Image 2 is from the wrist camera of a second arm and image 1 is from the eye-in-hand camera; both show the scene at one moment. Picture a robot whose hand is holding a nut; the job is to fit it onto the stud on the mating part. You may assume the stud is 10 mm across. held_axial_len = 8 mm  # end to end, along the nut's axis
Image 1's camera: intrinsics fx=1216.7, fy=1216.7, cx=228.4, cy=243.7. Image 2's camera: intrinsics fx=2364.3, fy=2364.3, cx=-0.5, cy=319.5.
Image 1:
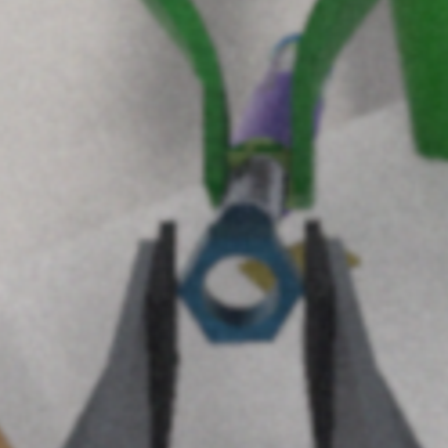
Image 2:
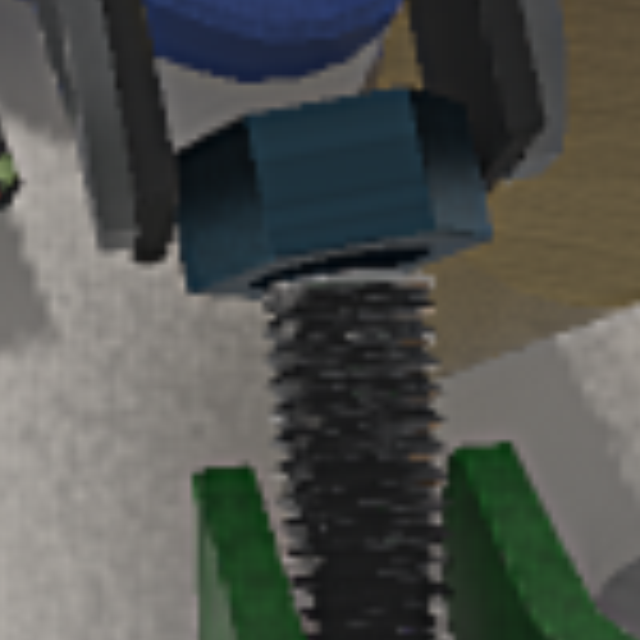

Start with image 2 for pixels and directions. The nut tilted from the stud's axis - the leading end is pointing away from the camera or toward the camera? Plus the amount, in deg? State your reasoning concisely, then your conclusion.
Leading end at (340, 268)
10 mm back along its center line: (308, 106)
If it were straight, that would be at (328, 105)
The difference has a component of 1.9 px toward the camera
At about 4.19 px/mm, that's 1.9 / 4.19 = 0.5 mm
Its rear end leans asin(0.5 / 10) = 3° that way, so its leading end points away from the camera
So: 3° away
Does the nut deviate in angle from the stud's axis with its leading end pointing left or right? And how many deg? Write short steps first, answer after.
Leading end at (340, 268)
10 mm back along its center line: (308, 106)
If it were straight, that would be at (328, 105)
The difference has a component of 19.9 px left
At about 16.82 px/mm, that's 19.9 / 16.82 = 1.2 mm
Its rear end leans asin(1.2 / 10) = 7° that way, so its leading end points right
So: 7° right
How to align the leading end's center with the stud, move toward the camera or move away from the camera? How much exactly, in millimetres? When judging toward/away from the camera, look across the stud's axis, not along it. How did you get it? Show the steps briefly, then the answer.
Image 2: leading end at (340, 268), stud at (345, 284)
Image 1: leading end at (240, 272), stud at (244, 229)
Let g be the gap along the axis, d the offset away from image 2's camera, and s the offset to the right in image 2
s ≈ -0.2 mm
In image 2 it looks 1.0 mm out along the axis: 0.98 g - 0.18 d = 1.0
In image 1 it looks 6.3 mm out along the axis: 0.36 g + 0.91 d + 0.19 s = 6.3
Solving: g = 2.1 mm, d = 6.1 mm
So: 6.1 mm toward
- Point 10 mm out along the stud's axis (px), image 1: (236, 253)
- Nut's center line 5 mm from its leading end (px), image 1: (240, 284)
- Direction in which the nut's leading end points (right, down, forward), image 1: [0.01, -0.32, 0.95]
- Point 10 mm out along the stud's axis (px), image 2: (333, 113)
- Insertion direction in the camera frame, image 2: [0.05, 0.98, -0.17]
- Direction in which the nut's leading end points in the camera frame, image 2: [0.17, 0.97, -0.14]
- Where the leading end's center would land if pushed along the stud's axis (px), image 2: (343, 302)
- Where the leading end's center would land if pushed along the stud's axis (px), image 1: (242, 267)
